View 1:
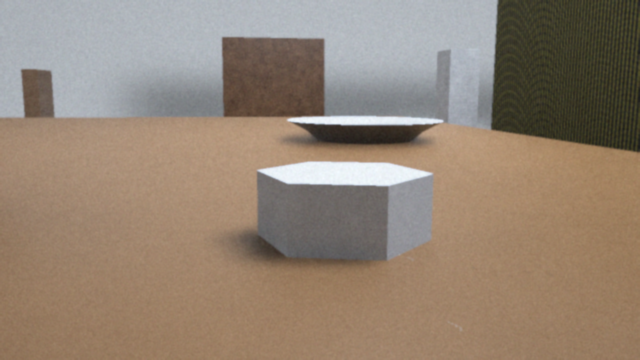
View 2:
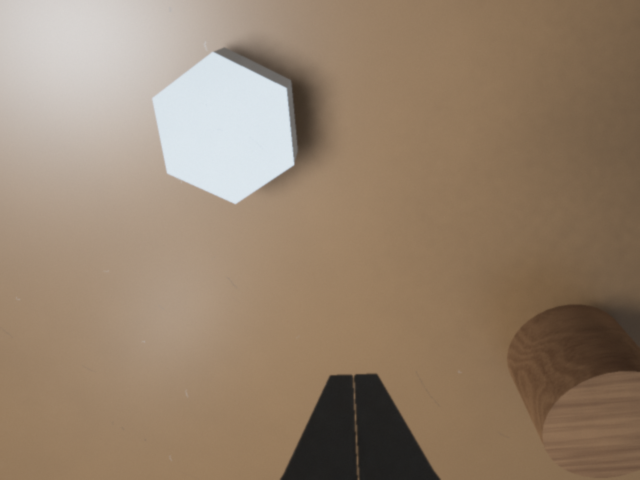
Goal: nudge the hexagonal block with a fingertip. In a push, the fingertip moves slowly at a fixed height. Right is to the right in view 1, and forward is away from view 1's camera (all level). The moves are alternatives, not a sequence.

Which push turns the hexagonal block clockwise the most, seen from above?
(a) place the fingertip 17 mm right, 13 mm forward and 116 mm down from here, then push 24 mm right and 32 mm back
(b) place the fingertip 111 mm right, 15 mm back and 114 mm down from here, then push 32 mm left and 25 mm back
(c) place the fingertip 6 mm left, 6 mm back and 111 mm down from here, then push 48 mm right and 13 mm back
(b)
